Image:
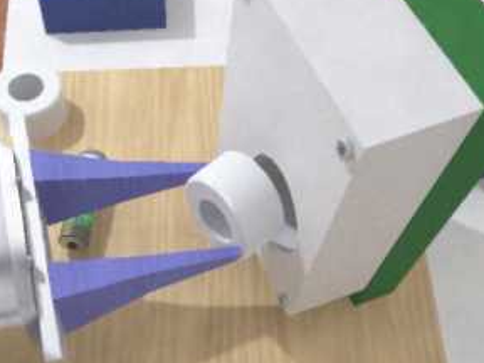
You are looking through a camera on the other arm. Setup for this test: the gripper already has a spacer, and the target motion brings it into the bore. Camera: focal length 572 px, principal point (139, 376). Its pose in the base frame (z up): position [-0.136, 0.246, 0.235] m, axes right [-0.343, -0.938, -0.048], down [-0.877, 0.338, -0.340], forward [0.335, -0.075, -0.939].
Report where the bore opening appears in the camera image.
(271, 208)

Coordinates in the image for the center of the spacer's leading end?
(250, 195)

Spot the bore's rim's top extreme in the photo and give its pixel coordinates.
(259, 160)

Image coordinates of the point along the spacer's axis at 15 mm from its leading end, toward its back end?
(220, 217)

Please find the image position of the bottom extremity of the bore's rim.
(284, 254)

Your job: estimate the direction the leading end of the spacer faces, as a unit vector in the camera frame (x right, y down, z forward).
[0.78, -0.60, 0.15]

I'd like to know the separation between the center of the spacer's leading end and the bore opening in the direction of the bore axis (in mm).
7 mm

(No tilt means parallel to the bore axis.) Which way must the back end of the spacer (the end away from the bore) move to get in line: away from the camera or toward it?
Away from the camera

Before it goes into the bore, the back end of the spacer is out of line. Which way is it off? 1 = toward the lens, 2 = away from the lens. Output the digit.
1

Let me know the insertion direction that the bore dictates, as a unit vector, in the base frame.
[0.00, -1.00, 0.00]

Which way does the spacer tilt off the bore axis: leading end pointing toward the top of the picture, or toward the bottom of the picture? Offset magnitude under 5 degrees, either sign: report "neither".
up

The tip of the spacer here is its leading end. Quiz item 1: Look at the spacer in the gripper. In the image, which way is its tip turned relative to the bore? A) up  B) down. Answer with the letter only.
A

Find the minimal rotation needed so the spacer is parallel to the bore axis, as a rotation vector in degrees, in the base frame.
[2, 0, -18]

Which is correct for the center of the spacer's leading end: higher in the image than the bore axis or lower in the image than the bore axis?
higher

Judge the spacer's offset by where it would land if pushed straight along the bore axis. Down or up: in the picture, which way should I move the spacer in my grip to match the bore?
down

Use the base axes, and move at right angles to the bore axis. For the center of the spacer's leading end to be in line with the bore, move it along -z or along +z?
-z

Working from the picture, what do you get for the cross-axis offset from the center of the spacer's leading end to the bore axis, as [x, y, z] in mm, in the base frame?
[-5.9, 0.0, -4.1]
